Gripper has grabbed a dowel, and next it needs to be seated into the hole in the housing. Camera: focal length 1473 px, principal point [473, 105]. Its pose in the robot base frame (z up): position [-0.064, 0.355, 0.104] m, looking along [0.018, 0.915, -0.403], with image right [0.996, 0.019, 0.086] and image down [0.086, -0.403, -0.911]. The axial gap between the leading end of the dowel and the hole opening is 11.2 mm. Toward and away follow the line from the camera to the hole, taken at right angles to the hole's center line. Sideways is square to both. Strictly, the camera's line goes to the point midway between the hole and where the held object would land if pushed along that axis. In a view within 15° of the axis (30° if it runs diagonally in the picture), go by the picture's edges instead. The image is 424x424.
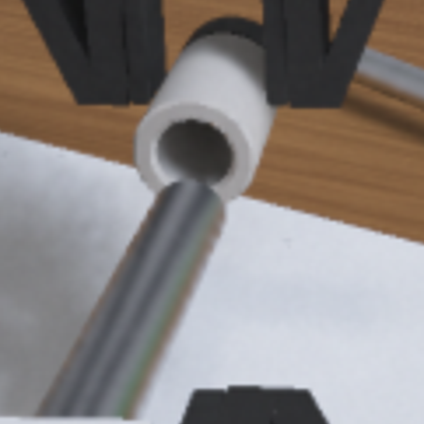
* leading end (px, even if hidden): [190, 211]
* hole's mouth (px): [193, 156]
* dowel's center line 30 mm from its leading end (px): [102, 392]
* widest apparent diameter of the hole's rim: 78 px
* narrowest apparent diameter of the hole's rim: 68 px
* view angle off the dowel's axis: 26°
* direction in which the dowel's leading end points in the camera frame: [0.01, -0.33, 0.94]
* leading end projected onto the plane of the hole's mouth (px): [214, 157]
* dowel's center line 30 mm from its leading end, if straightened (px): [103, 412]
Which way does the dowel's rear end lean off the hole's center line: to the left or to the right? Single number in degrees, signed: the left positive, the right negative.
1
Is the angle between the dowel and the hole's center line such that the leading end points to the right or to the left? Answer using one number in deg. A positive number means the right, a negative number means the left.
1
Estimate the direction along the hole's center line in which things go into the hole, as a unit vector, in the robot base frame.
[0.00, 1.00, -0.02]
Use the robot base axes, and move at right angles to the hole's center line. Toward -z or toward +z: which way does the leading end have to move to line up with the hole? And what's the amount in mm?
-z, 0.1 mm
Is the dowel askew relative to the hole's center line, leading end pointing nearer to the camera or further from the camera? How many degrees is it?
further, 3°
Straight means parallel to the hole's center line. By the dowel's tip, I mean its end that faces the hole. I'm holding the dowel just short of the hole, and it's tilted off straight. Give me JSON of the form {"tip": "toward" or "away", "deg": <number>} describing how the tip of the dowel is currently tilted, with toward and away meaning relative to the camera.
{"tip": "away", "deg": 3}
